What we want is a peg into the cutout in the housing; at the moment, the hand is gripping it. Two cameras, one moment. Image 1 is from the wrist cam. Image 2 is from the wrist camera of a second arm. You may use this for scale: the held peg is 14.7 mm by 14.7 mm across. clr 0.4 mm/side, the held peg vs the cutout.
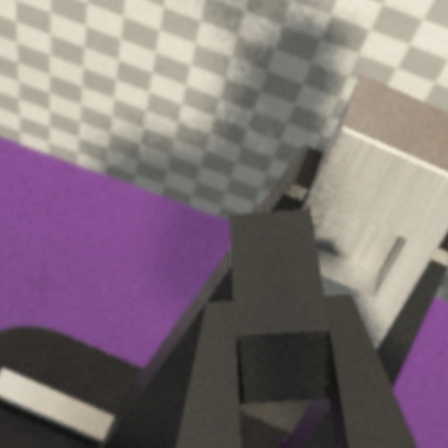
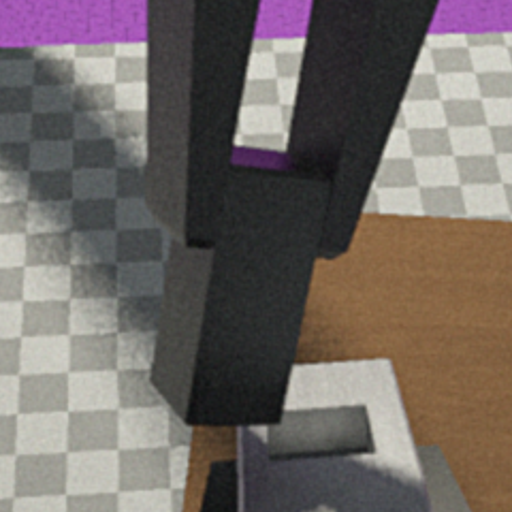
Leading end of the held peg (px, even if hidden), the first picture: (271, 243)
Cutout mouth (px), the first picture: (353, 253)
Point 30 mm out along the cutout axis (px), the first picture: (323, 355)
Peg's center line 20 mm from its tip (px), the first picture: (277, 310)
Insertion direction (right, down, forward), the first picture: [0.25, -0.62, 0.74]
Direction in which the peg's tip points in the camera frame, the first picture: [-0.03, -0.64, 0.77]
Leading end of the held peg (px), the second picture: (213, 407)
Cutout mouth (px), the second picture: (319, 431)
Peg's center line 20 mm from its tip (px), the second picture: (238, 272)
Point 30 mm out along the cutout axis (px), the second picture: (308, 233)
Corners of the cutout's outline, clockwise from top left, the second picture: (265, 411), (366, 403), (377, 453), (268, 462)
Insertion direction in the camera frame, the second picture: [0.05, 0.84, 0.53]
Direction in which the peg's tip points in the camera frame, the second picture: [-0.20, 0.88, 0.43]
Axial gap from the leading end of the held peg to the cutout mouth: 5.9 mm
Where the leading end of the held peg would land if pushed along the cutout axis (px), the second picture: (217, 443)
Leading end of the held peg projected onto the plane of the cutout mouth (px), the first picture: (277, 225)
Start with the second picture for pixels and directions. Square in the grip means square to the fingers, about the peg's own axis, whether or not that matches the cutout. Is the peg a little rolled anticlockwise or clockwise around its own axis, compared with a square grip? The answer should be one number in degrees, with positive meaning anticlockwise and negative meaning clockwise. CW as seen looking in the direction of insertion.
0
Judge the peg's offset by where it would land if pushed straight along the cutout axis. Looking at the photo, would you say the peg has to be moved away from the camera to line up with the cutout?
Yes
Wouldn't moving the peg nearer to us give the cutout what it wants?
No
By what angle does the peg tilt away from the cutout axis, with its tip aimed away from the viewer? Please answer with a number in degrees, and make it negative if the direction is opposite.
-6
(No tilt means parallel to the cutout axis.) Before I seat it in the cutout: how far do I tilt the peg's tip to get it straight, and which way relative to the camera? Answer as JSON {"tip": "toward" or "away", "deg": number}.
{"tip": "away", "deg": 6}
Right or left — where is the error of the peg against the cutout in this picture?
Left
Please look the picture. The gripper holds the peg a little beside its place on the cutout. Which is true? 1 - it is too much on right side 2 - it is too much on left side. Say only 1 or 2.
2
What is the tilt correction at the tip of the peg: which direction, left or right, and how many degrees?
Right, 15°
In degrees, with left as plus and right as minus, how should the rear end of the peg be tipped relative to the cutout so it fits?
+15°
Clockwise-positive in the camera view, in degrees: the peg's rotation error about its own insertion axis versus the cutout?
-22°
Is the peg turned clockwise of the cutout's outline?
No.
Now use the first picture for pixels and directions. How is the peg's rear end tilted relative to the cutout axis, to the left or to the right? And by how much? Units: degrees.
Right, 16°
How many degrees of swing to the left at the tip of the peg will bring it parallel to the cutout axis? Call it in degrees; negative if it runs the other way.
-16
